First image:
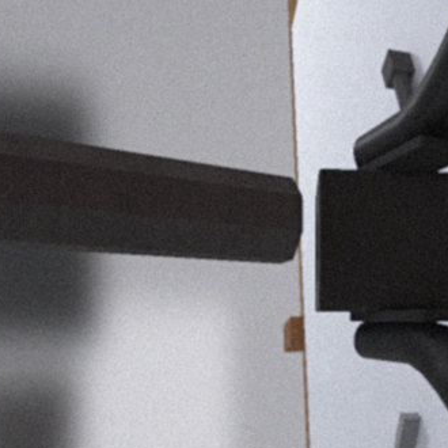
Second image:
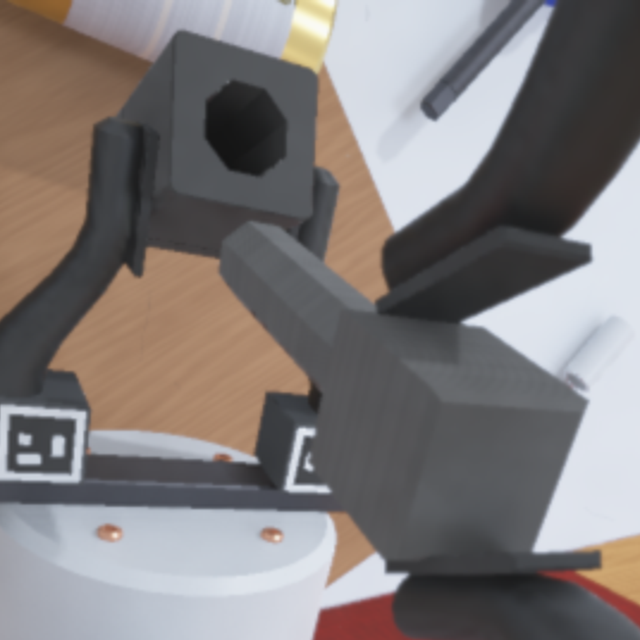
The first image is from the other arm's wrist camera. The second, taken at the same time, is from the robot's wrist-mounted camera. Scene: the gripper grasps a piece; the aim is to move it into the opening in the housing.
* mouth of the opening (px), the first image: (316, 248)
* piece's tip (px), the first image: (286, 222)
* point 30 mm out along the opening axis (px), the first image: (167, 246)
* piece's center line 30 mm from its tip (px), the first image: (72, 198)
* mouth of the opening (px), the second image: (246, 129)
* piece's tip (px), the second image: (256, 262)
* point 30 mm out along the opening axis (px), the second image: (317, 70)
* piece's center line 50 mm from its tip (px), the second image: (372, 372)
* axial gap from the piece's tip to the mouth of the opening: 5.7 mm
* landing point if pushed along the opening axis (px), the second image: (245, 267)
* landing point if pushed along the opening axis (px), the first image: (321, 222)
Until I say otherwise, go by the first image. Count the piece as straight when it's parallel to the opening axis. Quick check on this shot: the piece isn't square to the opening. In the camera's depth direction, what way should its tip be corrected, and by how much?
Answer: Toward the camera, 24.3°
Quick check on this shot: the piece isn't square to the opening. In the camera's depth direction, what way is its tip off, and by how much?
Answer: Away from the camera, 24.3°
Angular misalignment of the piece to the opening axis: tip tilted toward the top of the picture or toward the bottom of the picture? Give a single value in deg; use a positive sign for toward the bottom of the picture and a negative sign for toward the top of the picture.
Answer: 4.1
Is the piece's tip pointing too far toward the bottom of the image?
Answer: Yes
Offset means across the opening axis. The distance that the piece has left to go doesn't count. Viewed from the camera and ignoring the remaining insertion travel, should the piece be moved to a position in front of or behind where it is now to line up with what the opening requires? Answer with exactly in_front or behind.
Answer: behind
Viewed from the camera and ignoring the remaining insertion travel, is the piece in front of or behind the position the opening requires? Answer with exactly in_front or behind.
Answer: in_front
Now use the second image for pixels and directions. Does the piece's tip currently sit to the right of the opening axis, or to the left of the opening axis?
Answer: left
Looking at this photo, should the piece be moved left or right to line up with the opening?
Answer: It should be moved right.
